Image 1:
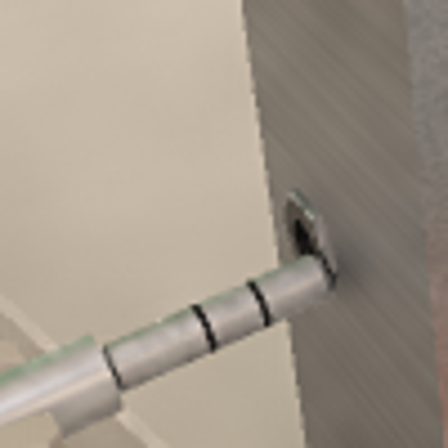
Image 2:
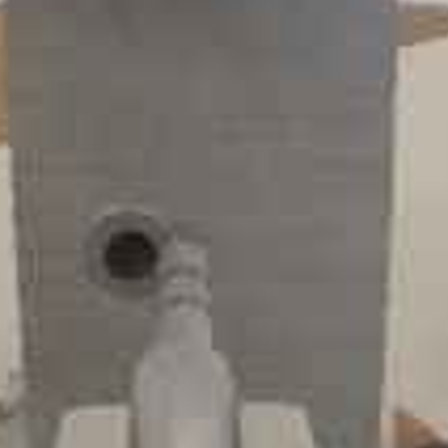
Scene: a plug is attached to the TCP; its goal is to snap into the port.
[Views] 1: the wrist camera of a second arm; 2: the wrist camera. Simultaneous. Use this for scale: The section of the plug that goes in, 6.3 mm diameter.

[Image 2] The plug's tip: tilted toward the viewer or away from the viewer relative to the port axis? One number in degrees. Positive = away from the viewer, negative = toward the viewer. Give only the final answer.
-5

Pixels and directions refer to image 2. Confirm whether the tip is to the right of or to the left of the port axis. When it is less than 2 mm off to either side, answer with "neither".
right

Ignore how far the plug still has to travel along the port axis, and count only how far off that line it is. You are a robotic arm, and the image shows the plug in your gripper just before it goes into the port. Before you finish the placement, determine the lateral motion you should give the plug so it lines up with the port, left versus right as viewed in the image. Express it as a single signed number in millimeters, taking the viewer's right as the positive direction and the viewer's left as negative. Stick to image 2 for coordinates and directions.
-7 mm
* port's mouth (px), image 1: (305, 245)
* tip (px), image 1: (324, 274)
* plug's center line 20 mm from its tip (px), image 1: (180, 338)
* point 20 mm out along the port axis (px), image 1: (161, 296)
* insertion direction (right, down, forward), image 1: [0.89, -0.30, 0.33]
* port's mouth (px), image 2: (130, 255)
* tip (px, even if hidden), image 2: (181, 258)
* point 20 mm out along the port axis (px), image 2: (123, 317)
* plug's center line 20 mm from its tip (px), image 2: (183, 335)
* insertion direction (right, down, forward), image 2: [0.03, -0.14, 0.99]
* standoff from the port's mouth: 0 mm
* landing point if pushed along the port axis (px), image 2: (181, 257)
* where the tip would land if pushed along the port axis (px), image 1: (326, 273)

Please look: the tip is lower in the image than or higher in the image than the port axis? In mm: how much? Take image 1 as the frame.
4 mm lower

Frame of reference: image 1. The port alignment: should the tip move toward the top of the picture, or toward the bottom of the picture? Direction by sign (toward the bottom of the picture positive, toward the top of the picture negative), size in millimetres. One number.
-4
